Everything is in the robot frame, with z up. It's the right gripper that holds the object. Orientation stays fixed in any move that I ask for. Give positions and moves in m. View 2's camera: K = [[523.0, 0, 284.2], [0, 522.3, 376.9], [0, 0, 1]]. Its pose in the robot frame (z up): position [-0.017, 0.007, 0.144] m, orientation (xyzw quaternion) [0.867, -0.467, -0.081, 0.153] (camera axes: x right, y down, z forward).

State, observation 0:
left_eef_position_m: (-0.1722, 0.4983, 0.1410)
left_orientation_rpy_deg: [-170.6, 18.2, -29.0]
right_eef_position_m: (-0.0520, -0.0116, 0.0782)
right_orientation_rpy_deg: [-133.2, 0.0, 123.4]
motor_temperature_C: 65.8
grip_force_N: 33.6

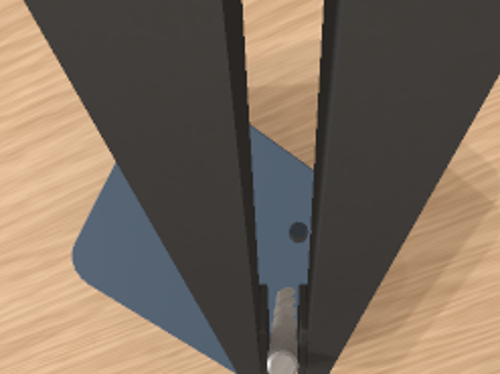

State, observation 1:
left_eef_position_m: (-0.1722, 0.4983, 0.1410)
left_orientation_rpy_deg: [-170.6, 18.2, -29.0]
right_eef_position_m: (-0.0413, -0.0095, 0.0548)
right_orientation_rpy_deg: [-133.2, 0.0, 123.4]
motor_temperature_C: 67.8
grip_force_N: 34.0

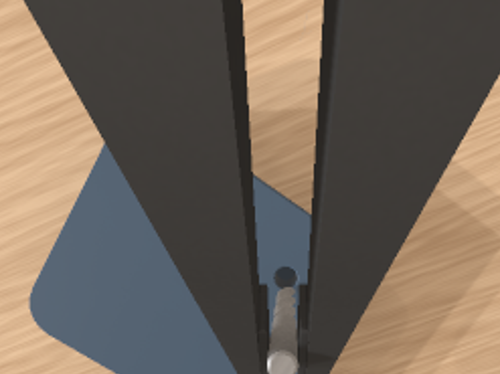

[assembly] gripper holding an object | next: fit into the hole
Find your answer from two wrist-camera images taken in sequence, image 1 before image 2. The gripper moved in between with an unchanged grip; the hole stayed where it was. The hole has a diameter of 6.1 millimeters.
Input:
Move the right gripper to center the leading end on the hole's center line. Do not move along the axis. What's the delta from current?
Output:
(0.0029, 0.0019, 0.0000)
